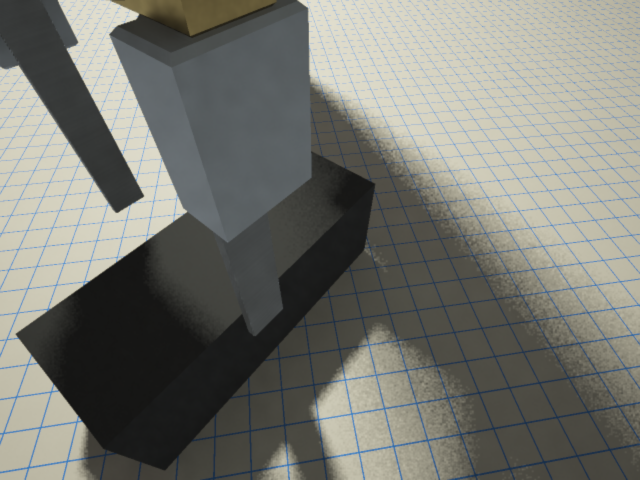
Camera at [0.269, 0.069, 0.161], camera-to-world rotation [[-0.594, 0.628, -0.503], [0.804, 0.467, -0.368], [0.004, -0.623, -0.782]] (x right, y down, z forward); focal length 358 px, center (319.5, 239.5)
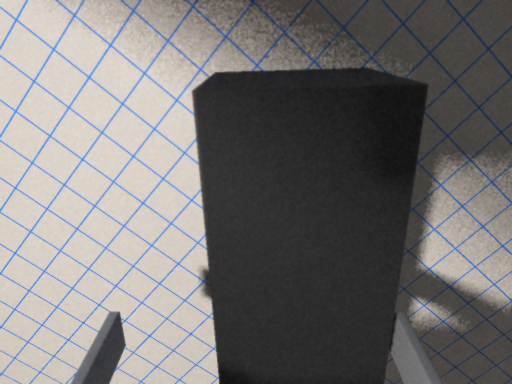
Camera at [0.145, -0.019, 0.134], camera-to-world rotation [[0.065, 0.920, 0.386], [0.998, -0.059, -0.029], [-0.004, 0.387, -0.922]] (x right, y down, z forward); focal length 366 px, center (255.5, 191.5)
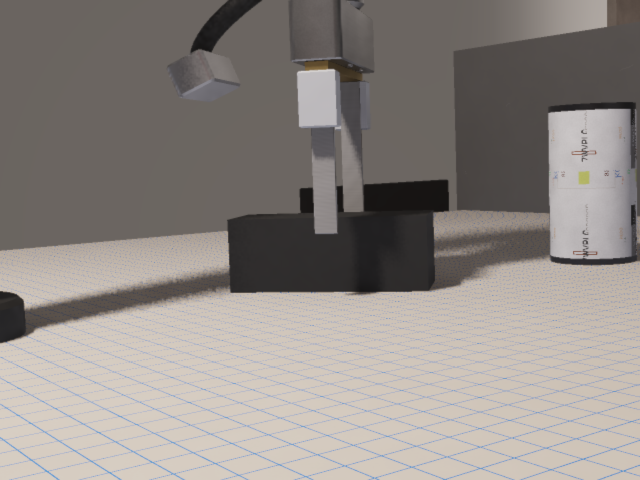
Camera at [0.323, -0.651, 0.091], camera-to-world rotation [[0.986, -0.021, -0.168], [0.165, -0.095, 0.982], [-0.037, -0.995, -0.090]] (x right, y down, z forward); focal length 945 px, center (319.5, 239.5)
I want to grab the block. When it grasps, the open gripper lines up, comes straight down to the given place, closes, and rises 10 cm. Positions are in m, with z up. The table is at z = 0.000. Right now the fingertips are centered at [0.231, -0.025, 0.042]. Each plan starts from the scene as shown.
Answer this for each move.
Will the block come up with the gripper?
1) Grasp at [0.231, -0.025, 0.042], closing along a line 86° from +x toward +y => Yes.
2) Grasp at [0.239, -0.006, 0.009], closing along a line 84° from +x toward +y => Yes.
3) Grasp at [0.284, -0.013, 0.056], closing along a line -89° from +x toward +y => No.
